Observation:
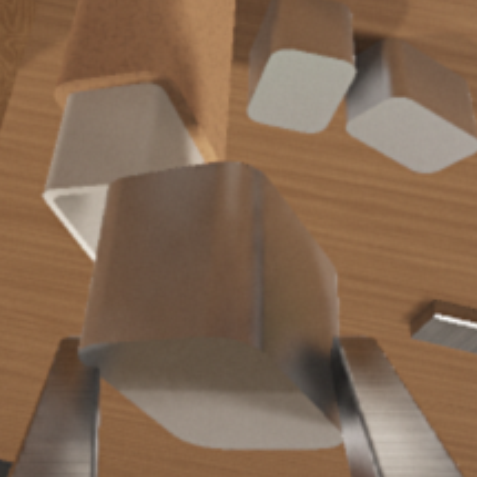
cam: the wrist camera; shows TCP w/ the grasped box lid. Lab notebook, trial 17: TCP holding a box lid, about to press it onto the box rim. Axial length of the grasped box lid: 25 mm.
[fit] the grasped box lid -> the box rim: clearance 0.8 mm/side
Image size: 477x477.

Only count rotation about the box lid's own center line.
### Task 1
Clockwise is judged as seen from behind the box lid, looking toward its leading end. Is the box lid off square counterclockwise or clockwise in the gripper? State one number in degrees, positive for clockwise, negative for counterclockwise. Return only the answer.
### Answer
-29

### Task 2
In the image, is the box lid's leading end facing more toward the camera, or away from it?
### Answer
away
